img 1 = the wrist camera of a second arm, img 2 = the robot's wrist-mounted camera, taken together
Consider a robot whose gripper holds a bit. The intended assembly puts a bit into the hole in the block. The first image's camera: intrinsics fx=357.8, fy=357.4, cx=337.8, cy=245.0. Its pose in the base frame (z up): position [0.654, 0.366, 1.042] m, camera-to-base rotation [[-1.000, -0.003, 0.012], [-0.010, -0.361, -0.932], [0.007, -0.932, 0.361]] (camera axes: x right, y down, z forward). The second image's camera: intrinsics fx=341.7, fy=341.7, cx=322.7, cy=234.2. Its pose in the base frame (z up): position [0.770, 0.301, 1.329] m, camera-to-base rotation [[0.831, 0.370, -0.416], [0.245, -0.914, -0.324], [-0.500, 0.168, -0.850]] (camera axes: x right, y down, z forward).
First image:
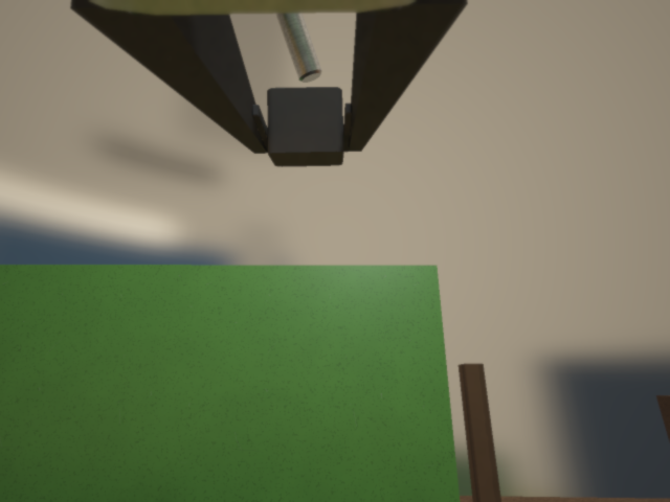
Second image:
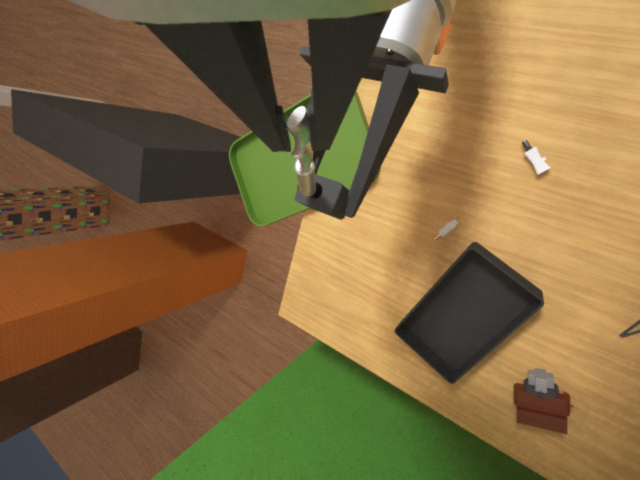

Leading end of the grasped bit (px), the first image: [311, 78]
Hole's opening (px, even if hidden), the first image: [311, 98]
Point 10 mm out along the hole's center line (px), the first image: [310, 73]
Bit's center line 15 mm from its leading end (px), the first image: [297, 39]
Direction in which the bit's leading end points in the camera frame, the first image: [0.34, 0.93, 0.14]
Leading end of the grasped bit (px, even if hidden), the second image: [308, 188]
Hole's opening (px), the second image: [314, 190]
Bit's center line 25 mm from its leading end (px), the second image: [305, 174]
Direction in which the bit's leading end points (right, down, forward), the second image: [0.01, 0.17, 0.99]
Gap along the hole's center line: 8.8 mm
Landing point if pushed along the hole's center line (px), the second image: [313, 192]
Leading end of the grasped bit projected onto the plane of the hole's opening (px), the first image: [311, 99]
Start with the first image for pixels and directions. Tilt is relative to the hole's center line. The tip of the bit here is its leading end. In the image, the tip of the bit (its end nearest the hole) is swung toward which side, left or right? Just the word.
right
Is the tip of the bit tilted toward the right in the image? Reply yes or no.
yes
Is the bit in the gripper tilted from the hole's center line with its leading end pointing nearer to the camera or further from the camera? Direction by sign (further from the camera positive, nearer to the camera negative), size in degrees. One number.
10
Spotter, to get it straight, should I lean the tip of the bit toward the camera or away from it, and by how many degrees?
Toward the camera, 10°
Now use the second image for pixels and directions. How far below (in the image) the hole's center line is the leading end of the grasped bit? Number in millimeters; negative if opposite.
1.0
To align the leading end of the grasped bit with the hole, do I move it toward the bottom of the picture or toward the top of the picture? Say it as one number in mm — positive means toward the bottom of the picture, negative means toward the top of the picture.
-1.0
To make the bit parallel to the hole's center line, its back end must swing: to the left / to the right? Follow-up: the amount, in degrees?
21° left
